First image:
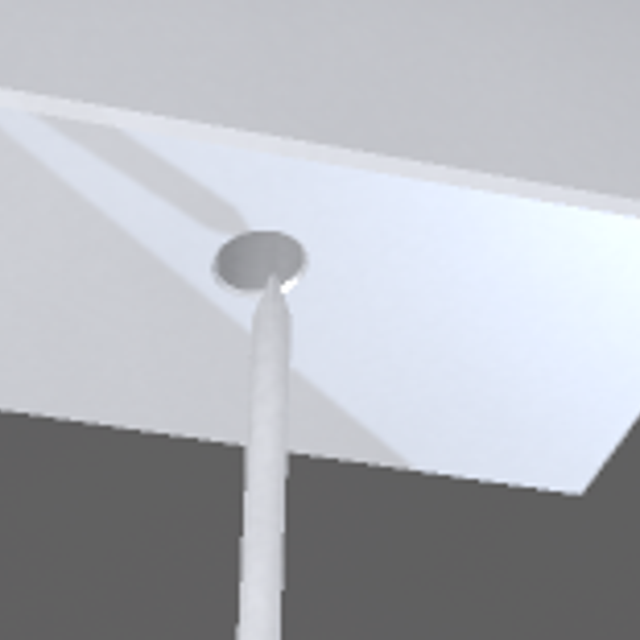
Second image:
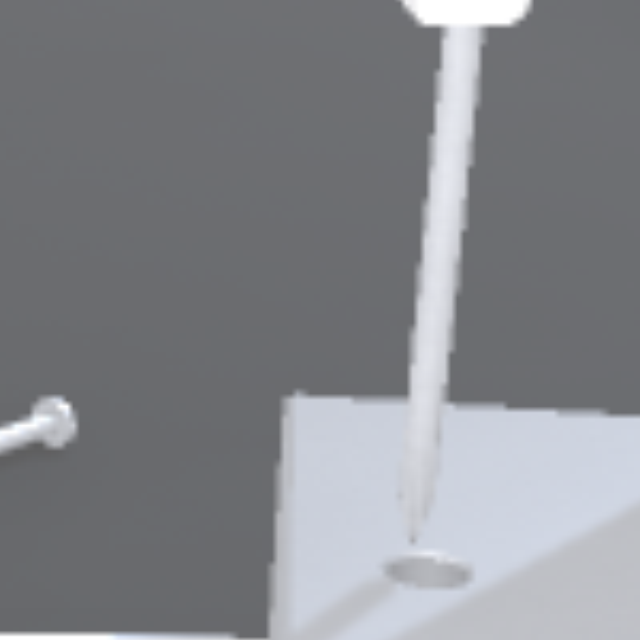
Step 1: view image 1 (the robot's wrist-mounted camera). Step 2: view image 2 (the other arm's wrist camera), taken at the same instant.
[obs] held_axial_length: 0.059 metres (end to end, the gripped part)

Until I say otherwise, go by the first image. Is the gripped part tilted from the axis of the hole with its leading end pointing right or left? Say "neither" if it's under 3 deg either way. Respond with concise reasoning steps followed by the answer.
Leading end at [273, 275]
20 mm back along its center line: [262, 548]
If it were straight, that would be at [297, 551]
The difference has a component of 34.5 px left
At about 18.22 px/mm, that's 34.5 / 18.22 = 1.9 mm
Its back end leans asin(1.9 / 20) = 5° that way, so its leading end points right
=> Right
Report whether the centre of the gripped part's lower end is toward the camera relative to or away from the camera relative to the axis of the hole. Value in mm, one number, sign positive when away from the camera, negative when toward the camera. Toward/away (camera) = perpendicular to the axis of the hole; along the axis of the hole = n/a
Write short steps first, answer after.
The first image: leading end at [273, 275], hole at [259, 265]
The second image: leading end at [411, 542], hole at [428, 570]
Let g be the gap along the axis, d the offset away from the first image's camera, and s the offset to the right in the first image
s ≈ 0.8 mm
In the first image it looks 0.7 mm out along the axis: 0.74 g + 0.67 d = 0.7
In the second image it looks -1.2 mm across the axis (right is positive): 0.9 d - 0.43 s = -1.2
Solving: g = 1.8 mm, d = -1.0 mm
=> -1.0
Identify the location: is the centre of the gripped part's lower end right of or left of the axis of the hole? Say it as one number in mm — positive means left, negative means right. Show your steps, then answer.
Leading end at [273, 275], hole at [259, 265]
Gap along the axis ≈ 1.8 mm
Pushed straight in, it lands at [271, 252]
Its miss has a component of 13.0 px right
Scale that way ≈ 16.9 px/mm
Offset = 13.0 / 16.9 = 0.8 mm
=> -0.8
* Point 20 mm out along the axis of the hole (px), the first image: [282, 537]
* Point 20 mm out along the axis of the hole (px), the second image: [451, 287]
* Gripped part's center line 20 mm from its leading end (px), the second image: [439, 271]
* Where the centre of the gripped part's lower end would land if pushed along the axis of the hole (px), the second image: [409, 566]
